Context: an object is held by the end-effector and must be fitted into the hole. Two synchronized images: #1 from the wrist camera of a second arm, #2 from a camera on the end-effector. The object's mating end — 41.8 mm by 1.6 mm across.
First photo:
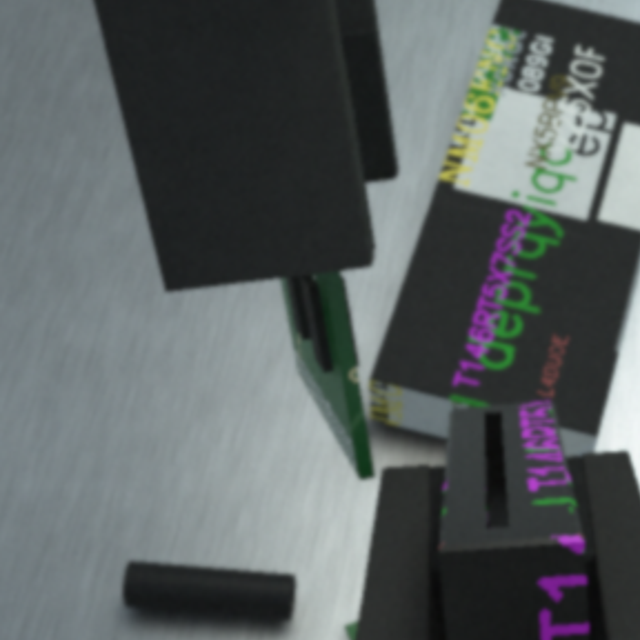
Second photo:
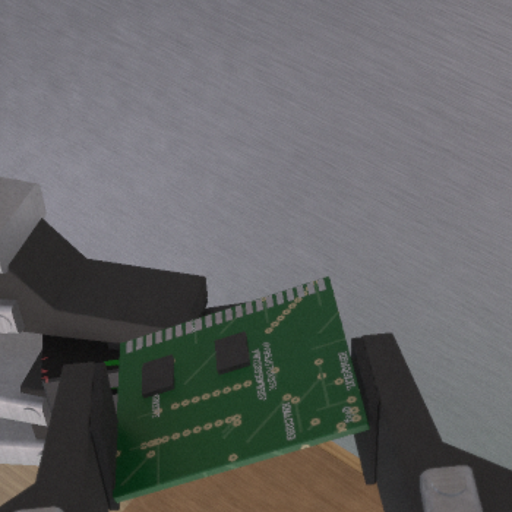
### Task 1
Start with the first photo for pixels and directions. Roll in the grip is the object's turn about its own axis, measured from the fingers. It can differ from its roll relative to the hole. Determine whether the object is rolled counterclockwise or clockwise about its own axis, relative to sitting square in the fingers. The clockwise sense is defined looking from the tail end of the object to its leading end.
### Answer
counterclockwise
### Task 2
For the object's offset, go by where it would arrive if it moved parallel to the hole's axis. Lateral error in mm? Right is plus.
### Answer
-17 mm
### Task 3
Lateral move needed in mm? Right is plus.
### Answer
17 mm
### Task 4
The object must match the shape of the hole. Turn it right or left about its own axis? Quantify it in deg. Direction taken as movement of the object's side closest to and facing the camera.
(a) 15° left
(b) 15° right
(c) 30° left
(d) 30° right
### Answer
a
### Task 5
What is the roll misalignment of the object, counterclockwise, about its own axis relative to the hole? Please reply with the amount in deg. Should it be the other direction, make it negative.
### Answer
15
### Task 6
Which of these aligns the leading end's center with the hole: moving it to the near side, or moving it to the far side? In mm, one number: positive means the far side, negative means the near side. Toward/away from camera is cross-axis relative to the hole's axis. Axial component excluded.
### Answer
-13
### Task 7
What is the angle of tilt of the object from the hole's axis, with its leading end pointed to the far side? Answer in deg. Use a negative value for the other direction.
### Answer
4
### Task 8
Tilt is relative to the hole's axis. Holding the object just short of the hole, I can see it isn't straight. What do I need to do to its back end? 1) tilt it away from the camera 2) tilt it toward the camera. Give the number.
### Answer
1
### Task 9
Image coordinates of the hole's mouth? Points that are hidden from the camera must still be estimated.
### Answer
(495, 461)
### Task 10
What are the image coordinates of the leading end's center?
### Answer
(332, 420)
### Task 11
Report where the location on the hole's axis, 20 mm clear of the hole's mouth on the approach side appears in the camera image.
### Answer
(480, 268)
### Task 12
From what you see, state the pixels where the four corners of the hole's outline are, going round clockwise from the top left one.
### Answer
(484, 412), (501, 411), (509, 526), (486, 528)
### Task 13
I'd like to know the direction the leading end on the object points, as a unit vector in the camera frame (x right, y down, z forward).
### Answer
[0.11, 0.89, 0.43]
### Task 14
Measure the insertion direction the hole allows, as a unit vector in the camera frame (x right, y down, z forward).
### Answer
[0.07, 0.93, 0.37]
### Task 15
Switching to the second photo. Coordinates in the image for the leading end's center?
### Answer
(224, 312)
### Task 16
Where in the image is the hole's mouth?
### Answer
(170, 382)
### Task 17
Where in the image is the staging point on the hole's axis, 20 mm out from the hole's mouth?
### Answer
(180, 453)
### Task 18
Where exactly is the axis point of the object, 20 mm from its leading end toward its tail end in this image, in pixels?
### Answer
(230, 380)
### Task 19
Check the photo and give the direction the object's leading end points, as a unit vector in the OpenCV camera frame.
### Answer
[-0.08, -0.66, 0.74]
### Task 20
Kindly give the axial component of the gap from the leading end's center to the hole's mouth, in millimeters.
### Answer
3
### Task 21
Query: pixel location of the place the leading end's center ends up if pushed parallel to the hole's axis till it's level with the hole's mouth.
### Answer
(222, 304)
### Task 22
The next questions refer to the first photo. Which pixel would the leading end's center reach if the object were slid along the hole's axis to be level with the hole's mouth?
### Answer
(335, 443)
